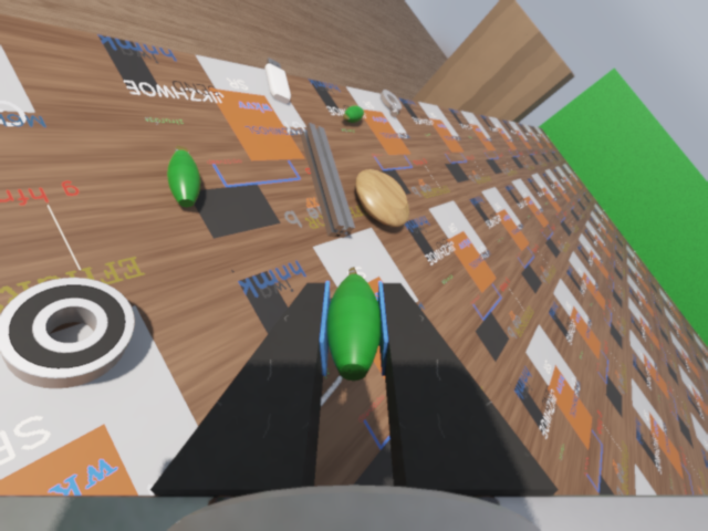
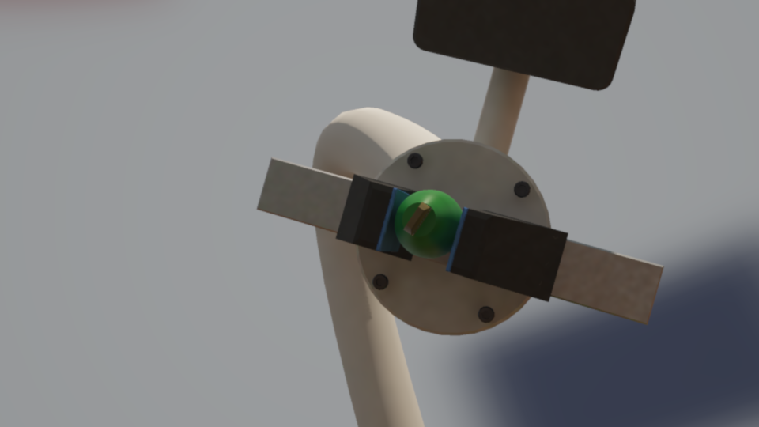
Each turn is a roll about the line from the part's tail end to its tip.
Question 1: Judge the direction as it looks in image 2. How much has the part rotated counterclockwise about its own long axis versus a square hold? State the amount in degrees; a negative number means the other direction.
-18.5

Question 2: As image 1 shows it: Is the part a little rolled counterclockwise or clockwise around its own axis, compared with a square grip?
Counterclockwise

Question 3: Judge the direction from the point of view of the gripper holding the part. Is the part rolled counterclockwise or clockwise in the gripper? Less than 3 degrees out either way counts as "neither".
Counterclockwise

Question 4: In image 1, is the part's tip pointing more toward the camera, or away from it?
Away

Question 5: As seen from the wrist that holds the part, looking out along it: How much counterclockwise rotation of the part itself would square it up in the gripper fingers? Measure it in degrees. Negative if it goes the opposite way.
-18.5
